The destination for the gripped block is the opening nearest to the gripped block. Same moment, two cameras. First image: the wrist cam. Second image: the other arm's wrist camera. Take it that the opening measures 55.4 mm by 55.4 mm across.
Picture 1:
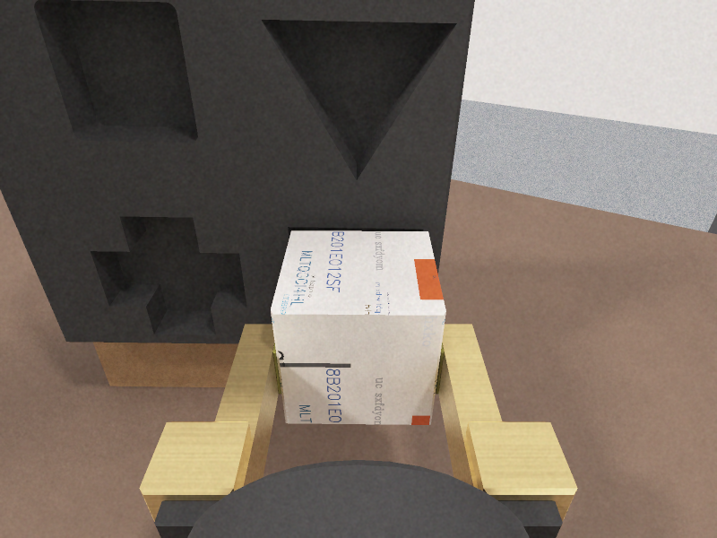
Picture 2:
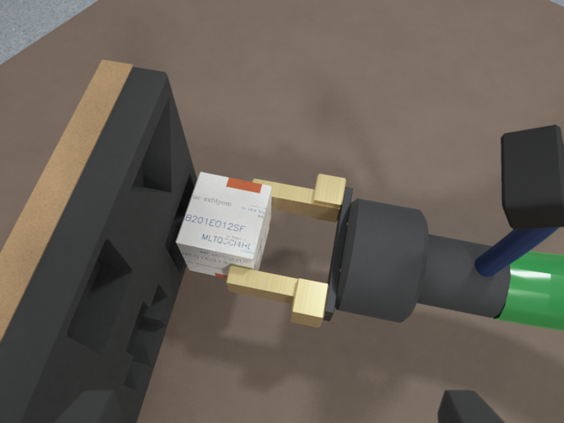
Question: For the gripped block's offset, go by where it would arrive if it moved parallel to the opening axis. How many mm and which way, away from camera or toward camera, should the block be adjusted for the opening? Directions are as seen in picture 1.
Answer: 3.8 mm away from the camera.

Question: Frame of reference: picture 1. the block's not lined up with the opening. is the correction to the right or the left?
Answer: to the left

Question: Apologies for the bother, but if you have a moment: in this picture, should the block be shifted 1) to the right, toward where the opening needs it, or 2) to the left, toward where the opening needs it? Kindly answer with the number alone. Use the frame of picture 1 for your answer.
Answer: 2
